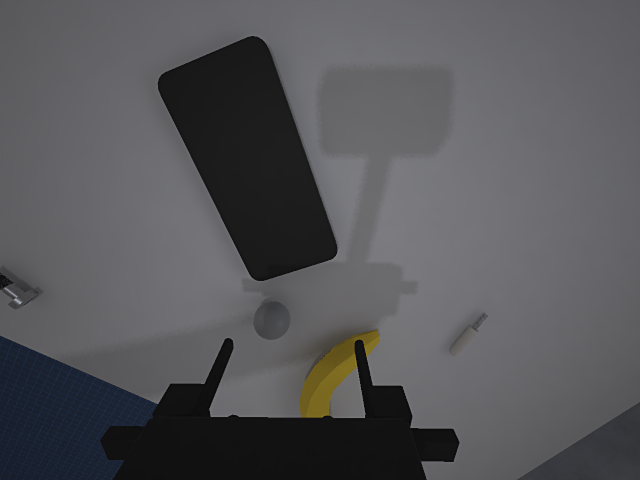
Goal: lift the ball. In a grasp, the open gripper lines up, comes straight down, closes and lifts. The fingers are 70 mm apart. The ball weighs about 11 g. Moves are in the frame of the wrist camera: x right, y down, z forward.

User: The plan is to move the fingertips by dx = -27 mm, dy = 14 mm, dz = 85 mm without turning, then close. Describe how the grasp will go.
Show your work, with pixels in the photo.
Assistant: Open fingertips: (233, 322) and (311, 323)
Their height above the table: 15 mm
Way in: clear.
The fingers overlap it by 18 mm from their tips.
Width at the pads: 32 mm
Once gripped, the pads press on it about 5° from head-on.
Weight: about 11 g
Center of mass: (272, 320), 3 mm horizontally from the middle of where it's gripped
The pads can hold that.
Answer: It's held firmly, and lifts cleanly.

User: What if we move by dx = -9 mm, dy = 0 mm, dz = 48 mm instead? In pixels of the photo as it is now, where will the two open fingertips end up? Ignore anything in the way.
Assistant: (241, 319) and (333, 320)

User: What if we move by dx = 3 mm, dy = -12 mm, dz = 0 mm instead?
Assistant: (238, 323) and (359, 325)

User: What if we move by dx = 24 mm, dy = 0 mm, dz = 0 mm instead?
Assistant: (274, 343) and (395, 345)

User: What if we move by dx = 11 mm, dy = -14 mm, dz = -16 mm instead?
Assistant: (244, 328) and (378, 329)
